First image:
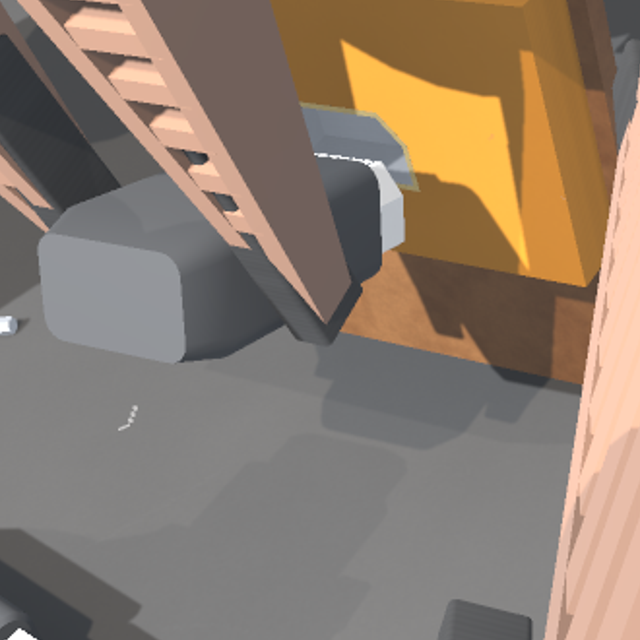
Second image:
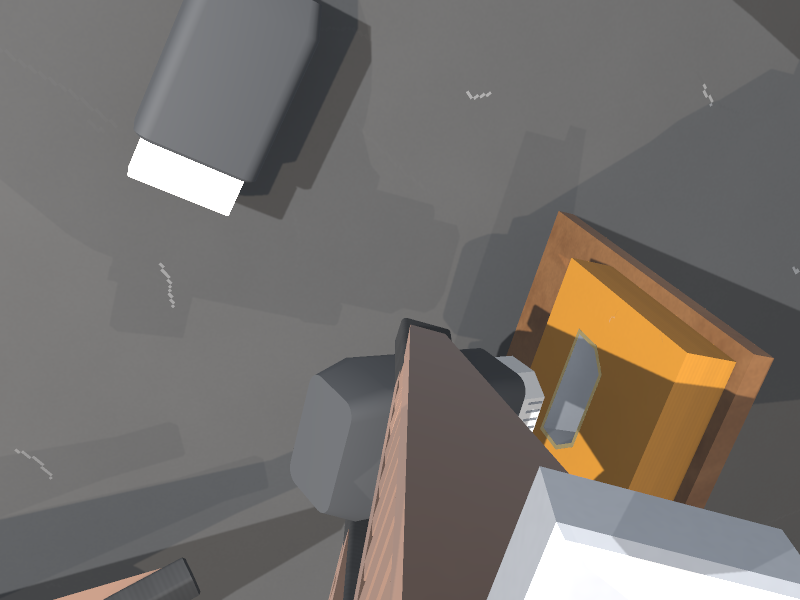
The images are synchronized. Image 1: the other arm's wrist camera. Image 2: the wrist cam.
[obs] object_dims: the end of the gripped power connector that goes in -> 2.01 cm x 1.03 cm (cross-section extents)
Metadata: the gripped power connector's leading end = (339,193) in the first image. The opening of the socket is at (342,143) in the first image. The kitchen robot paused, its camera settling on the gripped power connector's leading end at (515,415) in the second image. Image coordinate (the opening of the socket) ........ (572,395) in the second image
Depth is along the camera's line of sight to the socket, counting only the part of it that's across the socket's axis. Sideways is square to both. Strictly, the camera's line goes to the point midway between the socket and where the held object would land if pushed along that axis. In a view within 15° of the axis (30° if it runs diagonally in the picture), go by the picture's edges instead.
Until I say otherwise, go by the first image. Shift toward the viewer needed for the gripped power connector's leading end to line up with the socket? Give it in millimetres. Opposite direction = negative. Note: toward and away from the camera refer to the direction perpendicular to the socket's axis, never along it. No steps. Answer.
-4.4

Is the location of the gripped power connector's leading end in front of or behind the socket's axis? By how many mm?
in front, 4.4 mm

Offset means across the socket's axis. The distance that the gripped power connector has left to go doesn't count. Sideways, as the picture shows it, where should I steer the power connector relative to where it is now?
Further left

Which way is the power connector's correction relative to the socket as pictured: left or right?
Left

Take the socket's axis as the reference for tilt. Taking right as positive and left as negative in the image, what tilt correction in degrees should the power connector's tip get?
-14°

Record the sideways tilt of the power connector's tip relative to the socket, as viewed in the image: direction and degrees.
Right, 14°

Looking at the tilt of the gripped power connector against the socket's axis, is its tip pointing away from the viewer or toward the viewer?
away

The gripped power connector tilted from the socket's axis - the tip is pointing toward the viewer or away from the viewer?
away

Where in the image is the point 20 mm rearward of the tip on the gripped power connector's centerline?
(244,236)

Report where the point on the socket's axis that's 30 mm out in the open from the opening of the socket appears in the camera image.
(209,278)

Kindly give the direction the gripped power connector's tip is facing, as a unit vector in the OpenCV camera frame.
[0.45, -0.24, 0.86]

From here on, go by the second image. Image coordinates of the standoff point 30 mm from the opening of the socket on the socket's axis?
(427,372)

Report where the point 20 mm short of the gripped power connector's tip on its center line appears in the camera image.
(434,427)

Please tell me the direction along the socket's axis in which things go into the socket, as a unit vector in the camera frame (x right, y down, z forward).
[0.93, 0.17, 0.34]

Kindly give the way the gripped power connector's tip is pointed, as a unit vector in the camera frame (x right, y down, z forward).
[0.79, -0.02, 0.62]

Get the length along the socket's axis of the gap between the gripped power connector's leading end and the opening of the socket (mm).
9.8 mm

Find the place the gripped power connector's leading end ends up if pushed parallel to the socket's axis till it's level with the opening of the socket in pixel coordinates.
(561,422)

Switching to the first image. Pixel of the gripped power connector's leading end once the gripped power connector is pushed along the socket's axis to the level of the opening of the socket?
(379,151)
